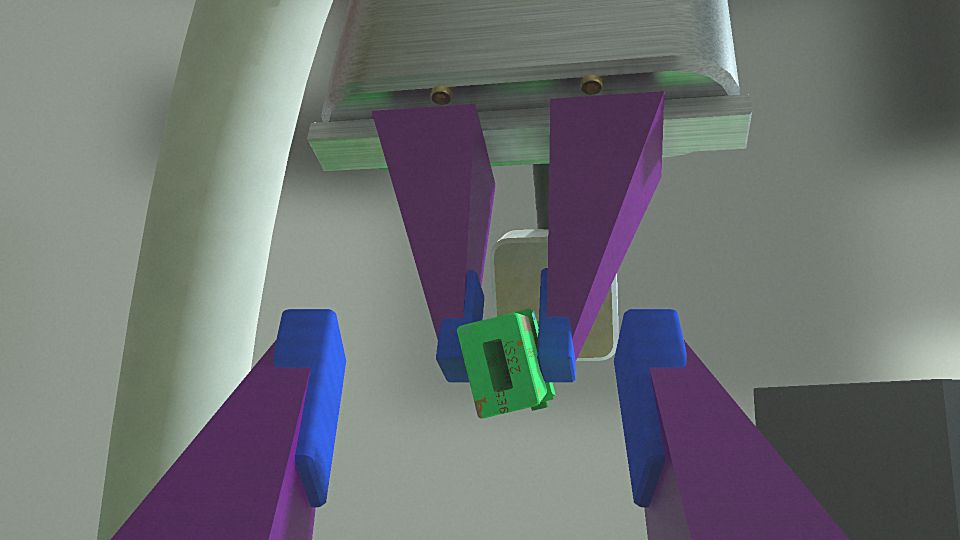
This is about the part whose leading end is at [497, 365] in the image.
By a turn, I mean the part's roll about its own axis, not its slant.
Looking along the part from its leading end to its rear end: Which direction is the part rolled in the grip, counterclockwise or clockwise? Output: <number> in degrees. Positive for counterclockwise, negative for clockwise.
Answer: 13.3
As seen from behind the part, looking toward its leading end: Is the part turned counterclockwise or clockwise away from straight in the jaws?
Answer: clockwise
